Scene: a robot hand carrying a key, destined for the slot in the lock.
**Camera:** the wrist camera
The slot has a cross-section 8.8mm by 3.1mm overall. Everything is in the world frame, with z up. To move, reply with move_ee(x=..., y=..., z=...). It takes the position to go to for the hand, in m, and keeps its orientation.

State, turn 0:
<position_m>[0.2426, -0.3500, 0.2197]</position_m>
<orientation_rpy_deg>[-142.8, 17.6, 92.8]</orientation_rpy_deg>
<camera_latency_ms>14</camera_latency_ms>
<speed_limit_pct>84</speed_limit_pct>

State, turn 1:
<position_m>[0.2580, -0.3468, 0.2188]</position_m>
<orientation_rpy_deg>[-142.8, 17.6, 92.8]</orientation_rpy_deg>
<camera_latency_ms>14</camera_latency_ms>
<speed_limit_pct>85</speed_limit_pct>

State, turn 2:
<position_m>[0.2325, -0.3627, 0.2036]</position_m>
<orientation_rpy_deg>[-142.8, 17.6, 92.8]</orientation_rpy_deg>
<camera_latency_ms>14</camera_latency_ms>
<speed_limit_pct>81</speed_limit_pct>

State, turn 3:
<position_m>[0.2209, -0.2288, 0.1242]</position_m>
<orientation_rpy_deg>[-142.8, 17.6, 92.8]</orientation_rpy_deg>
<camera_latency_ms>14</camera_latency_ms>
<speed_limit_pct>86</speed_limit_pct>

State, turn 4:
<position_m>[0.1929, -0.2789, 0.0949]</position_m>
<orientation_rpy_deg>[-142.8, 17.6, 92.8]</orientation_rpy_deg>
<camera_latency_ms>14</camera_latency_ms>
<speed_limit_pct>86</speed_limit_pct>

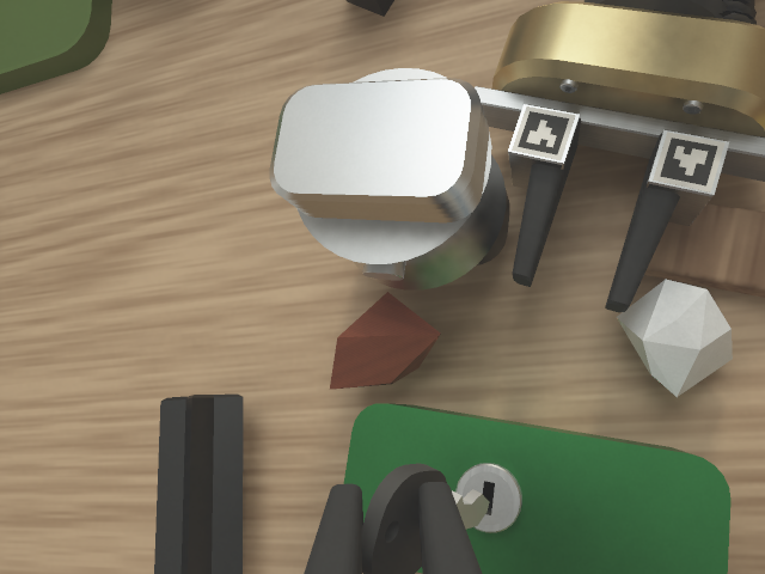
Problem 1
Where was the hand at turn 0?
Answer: [0.2426, -0.3500, 0.2197]
